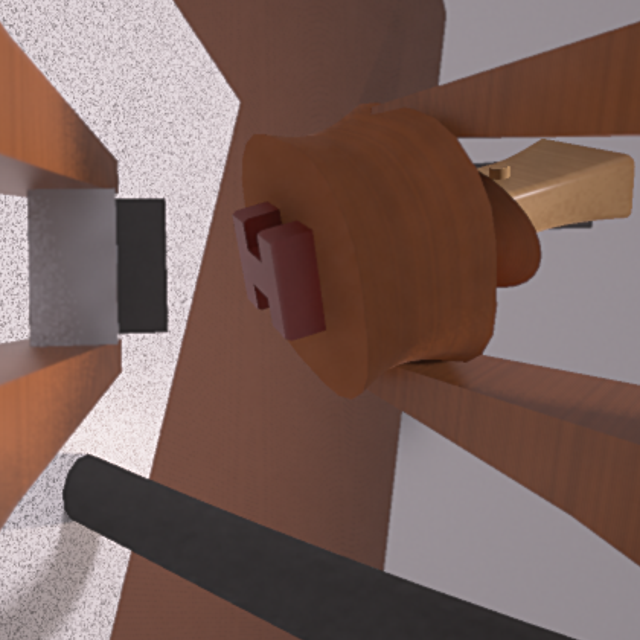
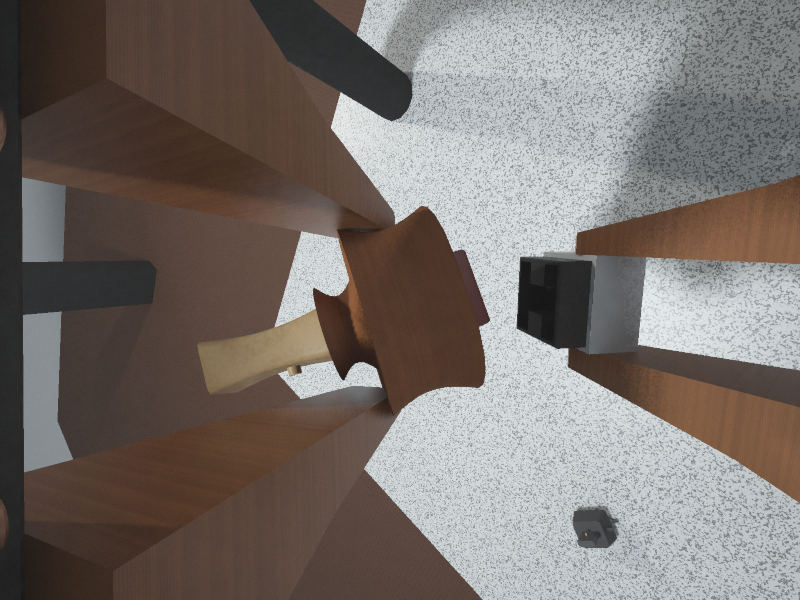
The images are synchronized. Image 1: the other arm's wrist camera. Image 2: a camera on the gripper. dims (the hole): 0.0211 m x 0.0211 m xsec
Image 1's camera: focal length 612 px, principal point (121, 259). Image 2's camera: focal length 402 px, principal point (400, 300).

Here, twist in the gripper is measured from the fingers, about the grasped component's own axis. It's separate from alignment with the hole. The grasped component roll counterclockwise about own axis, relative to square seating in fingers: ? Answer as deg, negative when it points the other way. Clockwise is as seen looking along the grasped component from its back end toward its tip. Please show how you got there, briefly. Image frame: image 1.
Across its tip, its midline runs from (249, 228) to (265, 317)
Square in the fingers, that would run from (246, 226) to (268, 320)
So it's rolled about 10° counterclockwise
=> 10

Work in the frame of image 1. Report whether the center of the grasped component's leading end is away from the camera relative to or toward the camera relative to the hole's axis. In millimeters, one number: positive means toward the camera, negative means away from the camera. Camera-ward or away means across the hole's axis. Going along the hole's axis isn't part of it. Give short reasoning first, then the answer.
Image 1: tip at (257, 274), hole at (158, 265)
Image 2: tip at (468, 292), hole at (535, 299)
Let g be the gap along the axis, d the offset away from image 1's camera, and s the offset downward in image 1
s ≈ 2.1 mm
In image 1 it looks 19.7 mm out along the axis: 0.99 g - 0.14 d = 19.7
In image 2 it looks 18.3 mm out along the axis: 0.88 g + 0.47 d - 0.08 s = 18.3
Solving: g = 20.1 mm, d = 1.6 mm
=> -1.6

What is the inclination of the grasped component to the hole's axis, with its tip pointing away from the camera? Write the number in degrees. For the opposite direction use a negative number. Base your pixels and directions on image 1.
0

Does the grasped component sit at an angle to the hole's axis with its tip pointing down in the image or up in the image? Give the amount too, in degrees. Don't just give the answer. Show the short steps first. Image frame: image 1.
Tip at (257, 274)
50 mm back along its center line: (486, 204)
If it were straight, that would be at (495, 269)
The difference has a component of 64.3 px up in the image
At about 4.87 px/mm, that's 64.3 / 4.87 = 13.2 mm
Its back end leans asin(13.2 / 50) = 15° that way, so its tip points down in the image
=> down, 15°

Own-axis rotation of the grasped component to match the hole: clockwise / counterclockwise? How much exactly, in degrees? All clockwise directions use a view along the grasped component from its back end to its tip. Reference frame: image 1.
clockwise, 21°

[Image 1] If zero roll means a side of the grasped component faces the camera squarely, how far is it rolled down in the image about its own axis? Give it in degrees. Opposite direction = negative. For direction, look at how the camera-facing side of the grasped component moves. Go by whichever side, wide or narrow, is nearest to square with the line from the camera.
27

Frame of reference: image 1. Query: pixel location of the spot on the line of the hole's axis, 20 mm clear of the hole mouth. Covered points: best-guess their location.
(259, 263)

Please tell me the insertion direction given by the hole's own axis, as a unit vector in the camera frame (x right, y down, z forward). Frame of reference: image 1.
[-1.00, 0.02, -0.08]

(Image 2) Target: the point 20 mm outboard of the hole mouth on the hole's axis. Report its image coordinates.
(470, 300)

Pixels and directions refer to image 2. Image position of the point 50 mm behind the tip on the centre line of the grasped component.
(298, 345)

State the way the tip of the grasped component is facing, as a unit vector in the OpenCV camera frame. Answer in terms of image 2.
[0.95, -0.29, 0.13]

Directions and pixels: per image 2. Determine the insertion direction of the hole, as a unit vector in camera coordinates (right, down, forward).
[0.99, -0.03, 0.17]

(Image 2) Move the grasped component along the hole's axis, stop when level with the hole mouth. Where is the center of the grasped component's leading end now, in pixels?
(533, 291)

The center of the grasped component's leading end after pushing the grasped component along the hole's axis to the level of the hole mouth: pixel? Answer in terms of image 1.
(157, 276)
